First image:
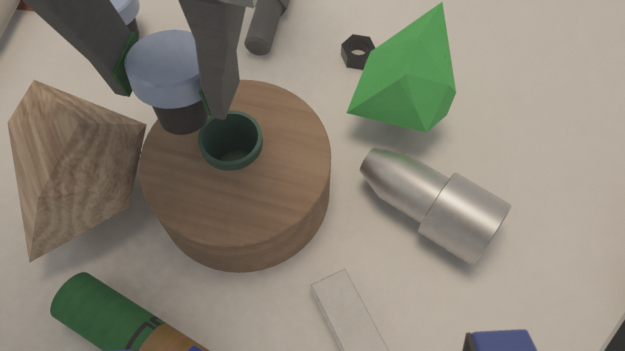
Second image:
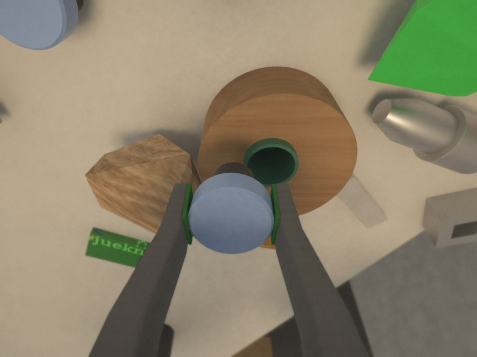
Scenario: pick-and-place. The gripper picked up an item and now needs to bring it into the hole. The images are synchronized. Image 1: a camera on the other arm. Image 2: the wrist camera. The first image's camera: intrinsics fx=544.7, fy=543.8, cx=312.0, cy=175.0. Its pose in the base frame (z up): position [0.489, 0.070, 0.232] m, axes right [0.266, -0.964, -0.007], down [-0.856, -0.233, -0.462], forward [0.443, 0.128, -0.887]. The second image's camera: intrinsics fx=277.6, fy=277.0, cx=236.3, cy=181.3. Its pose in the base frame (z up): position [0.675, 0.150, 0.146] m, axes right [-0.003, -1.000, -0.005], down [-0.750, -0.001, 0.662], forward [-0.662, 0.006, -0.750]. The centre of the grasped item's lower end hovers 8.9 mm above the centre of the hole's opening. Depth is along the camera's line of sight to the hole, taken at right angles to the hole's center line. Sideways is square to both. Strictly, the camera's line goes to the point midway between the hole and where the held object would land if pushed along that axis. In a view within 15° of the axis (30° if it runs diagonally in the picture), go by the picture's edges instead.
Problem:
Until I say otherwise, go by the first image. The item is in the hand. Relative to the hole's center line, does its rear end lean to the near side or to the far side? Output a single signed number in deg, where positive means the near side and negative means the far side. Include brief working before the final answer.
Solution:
If it were straight, the item would be seen about 36° from end-on
It's seen about 45° from end-on
Its rear end leans 45 - 36 = 9° to the far side, so its leading end points to the near side
So: -9
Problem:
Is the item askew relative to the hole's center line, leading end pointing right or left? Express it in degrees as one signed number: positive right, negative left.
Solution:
-5
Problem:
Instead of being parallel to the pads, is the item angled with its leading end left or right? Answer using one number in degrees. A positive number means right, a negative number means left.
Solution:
+1
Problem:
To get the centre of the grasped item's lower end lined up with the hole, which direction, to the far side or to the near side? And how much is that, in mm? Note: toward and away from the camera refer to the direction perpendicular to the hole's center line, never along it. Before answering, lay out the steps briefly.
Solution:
The first image: leading end at (183, 117), hole at (230, 136)
The second image: leading end at (233, 180), hole at (271, 166)
Let g be the gap along the axis, d the offset away from the first image's camera, and s the offset to the right in the first image
s ≈ -15.1 mm
In the first image it looks 12.1 mm out along the axis: 0.54 g + 0.84 d + 0.05 s = 12.1
In the second image it looks 3.8 mm out along the axis: 0.63 g - 0.71 d - 0.33 s = 3.8
Solving: g = 8.9 mm, d = 9.6 mm
So: 9.6 mm to the near side
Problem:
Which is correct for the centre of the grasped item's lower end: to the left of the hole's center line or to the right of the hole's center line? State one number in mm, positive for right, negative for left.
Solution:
-15.1
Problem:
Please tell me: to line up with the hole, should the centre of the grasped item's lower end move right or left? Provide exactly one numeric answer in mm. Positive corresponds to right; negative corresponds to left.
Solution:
+15.1
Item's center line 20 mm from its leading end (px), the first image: (175, 79)
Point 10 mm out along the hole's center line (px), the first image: (226, 123)
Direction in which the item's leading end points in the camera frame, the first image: [-0.02, 0.61, 0.79]
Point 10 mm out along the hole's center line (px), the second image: (272, 180)
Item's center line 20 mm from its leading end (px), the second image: (231, 206)
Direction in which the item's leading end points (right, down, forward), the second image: [0.02, -0.52, 0.86]
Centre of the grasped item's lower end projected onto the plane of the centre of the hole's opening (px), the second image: (233, 168)
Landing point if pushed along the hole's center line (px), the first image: (188, 129)
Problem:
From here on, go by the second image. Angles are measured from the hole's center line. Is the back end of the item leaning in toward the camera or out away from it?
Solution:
toward
